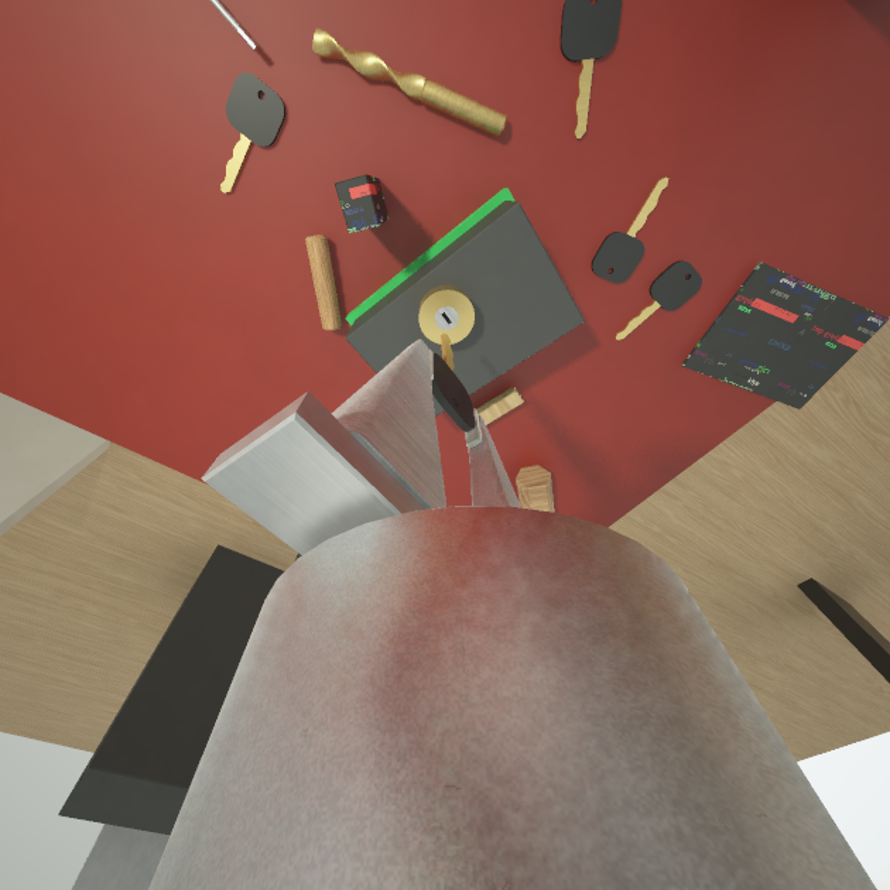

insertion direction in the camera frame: [0.01, -0.49, 0.87]
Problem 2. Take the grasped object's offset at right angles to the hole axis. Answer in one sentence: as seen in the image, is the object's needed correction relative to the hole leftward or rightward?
Its needed correction is rightward.
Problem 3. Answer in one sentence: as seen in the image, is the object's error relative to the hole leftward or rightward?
Its error is leftward.
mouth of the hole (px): [446, 318]
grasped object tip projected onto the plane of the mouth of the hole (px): [443, 320]
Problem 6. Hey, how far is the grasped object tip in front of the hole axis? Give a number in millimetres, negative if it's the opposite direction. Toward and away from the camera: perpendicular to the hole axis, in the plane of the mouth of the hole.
-1.0
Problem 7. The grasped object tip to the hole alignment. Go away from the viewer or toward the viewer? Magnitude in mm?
1.0 mm toward
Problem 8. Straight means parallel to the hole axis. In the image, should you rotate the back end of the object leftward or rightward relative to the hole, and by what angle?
Rightward, 2°
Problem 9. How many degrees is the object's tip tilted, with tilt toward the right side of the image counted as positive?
2°
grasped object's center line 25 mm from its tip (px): [448, 362]
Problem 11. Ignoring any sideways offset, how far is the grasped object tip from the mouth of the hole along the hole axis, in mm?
Hard to tell from this far: about 19 to 40 mm. A closer look would help.
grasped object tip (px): [446, 336]
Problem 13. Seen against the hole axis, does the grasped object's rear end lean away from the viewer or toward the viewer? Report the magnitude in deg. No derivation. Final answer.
6° away
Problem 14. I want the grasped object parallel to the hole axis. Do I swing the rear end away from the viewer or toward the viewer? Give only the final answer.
toward
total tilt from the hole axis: 6°
